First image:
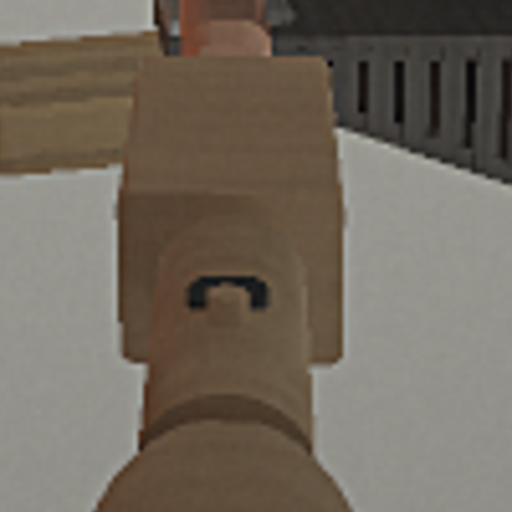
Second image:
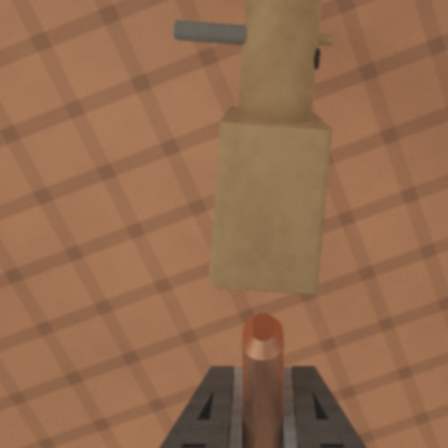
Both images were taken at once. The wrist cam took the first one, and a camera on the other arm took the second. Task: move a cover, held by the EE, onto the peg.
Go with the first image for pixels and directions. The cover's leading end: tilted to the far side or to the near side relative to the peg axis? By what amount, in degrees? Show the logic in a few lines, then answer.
Leading end at (234, 127)
30 mm back along its center line: (228, 351)
If it were straight, that would be at (254, 379)
The difference has a component of 28.0 px to the near side
At about 11.61 px/mm, that's 28.0 / 11.61 = 2.4 mm
Its tail end leans asin(2.4 / 30) = 5° that way, so its leading end points to the far side
=> far side, 5 degrees
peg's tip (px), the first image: (226, 58)
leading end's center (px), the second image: (263, 258)
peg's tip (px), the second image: (263, 326)
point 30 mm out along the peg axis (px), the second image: (263, 141)
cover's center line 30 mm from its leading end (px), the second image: (278, 63)
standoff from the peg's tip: 11.6 mm
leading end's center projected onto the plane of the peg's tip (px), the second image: (263, 327)
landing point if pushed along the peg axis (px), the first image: (228, 58)
